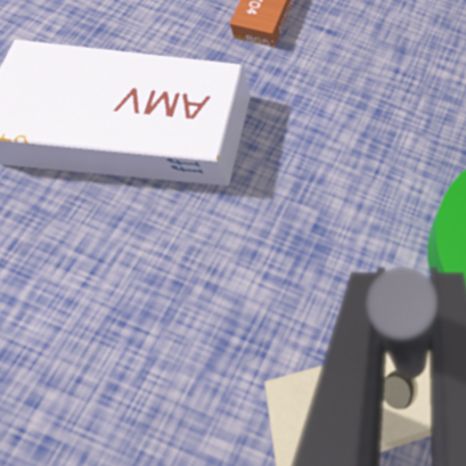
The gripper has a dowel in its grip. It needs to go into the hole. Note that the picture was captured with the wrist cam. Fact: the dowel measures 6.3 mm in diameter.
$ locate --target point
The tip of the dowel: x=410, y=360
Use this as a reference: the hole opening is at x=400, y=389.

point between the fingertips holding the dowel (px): x=407, y=303
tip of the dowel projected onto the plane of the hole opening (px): x=400, y=372
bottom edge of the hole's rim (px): x=399, y=409
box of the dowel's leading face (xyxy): [393, 343, 426, 379]
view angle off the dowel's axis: 5 deg
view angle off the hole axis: 6 deg
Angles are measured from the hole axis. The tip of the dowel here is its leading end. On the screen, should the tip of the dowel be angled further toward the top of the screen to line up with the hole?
No
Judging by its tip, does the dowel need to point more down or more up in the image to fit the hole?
down
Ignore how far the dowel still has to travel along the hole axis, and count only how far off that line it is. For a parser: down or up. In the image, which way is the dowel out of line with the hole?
up
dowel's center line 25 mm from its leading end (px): x=408, y=346
